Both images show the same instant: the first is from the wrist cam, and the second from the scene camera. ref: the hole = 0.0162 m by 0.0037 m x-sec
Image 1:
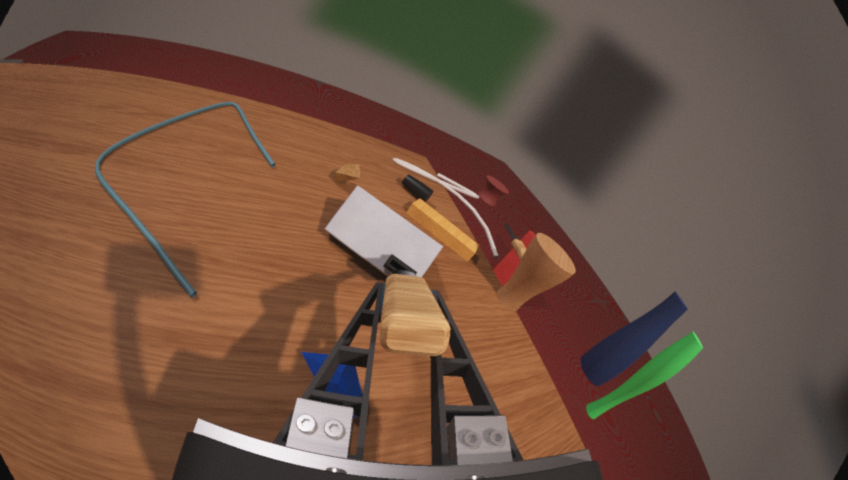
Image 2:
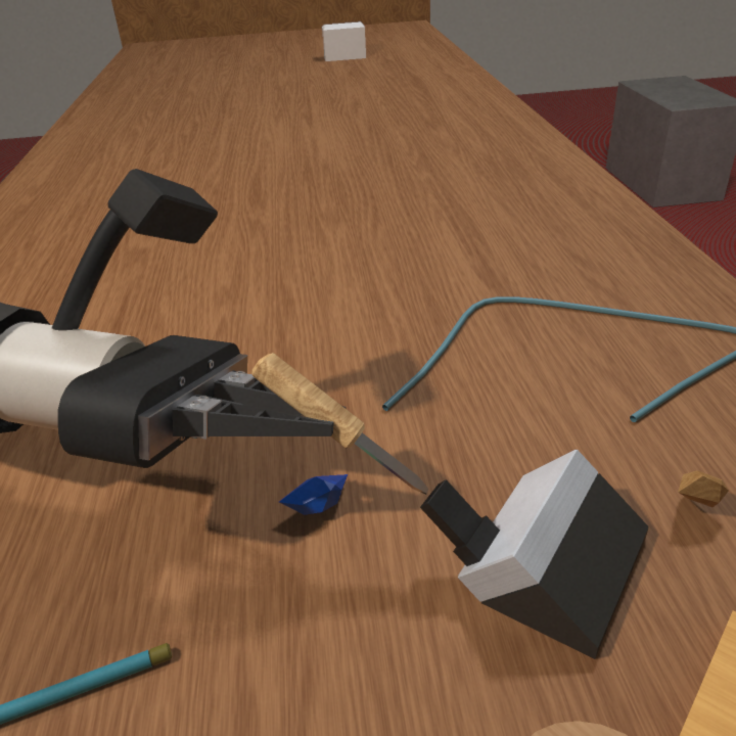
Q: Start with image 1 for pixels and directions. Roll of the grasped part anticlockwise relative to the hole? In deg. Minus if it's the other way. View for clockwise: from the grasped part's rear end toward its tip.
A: 29

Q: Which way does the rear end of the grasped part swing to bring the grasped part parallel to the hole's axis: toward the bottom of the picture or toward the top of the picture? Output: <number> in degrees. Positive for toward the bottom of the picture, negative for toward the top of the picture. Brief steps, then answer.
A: Tip at (402, 270)
50 mm back along its center line: (405, 288)
If it were straight, that would be at (404, 270)
The difference has a component of 18.0 px toward the bottom of the picture
At about 2.07 px/mm, that's 18.0 / 2.07 = 8.7 mm
Its rear end leans asin(8.7 / 50) = 10° that way, so its tip points toward the top of the picture
Answer: -10
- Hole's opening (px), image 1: (400, 268)
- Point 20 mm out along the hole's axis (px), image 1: (401, 268)
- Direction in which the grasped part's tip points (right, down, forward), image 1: [-0.10, -0.07, 0.99]
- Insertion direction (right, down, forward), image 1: [-0.09, 0.11, 0.99]
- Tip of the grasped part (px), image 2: (427, 491)
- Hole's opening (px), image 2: (432, 493)
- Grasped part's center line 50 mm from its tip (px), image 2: (352, 433)
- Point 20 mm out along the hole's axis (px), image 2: (407, 465)
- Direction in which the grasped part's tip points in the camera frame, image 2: [0.79, 0.61, -0.04]
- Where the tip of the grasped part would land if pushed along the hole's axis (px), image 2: (430, 495)
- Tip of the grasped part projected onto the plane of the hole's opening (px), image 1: (402, 270)
